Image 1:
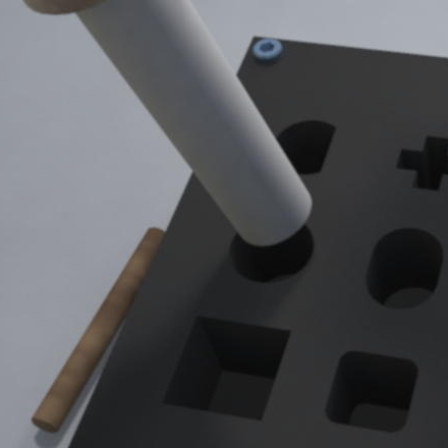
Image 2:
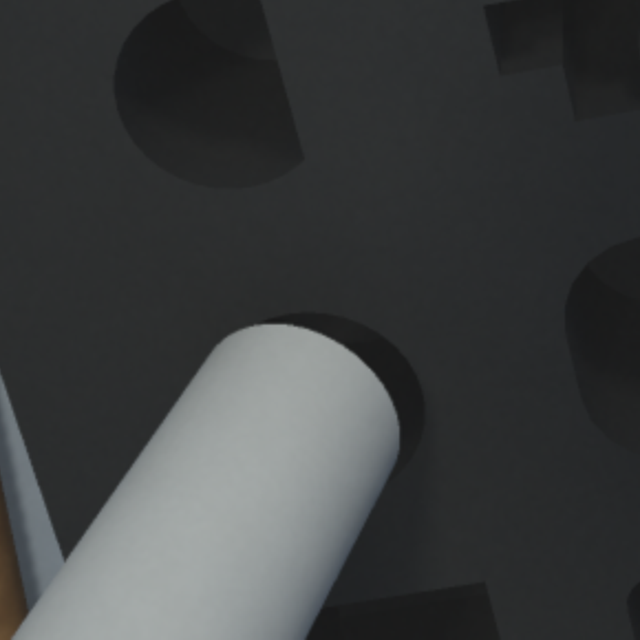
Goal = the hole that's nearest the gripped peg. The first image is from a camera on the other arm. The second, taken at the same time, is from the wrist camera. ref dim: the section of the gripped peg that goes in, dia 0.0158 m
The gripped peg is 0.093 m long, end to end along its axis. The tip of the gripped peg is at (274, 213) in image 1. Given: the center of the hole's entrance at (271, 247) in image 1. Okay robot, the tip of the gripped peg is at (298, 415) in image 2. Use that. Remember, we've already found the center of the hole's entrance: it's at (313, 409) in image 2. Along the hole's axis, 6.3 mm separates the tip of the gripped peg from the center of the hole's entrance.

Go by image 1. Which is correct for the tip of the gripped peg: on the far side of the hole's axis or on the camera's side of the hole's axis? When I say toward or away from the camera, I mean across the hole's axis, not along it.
far side
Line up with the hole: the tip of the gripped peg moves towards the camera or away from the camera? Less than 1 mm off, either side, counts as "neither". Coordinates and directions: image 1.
towards
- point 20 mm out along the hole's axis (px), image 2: (276, 589)
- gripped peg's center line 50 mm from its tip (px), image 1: (139, 14)
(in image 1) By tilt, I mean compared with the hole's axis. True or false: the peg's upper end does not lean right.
true
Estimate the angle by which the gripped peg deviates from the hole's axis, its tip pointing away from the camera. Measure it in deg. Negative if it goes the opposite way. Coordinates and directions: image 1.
-7
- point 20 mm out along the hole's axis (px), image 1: (251, 183)
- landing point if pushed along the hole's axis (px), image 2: (309, 365)
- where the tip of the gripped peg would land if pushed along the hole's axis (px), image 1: (280, 233)
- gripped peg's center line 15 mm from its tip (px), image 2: (212, 558)
